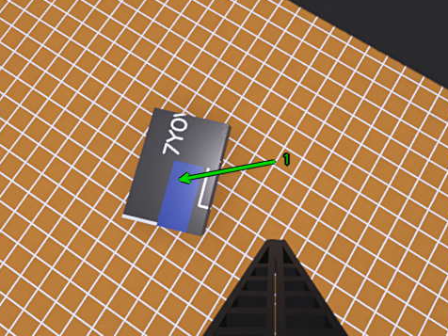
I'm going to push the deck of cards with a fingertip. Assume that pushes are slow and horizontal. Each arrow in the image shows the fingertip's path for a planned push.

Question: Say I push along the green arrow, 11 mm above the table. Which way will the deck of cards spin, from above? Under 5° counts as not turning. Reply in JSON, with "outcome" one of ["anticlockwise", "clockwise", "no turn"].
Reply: {"outcome": "clockwise"}
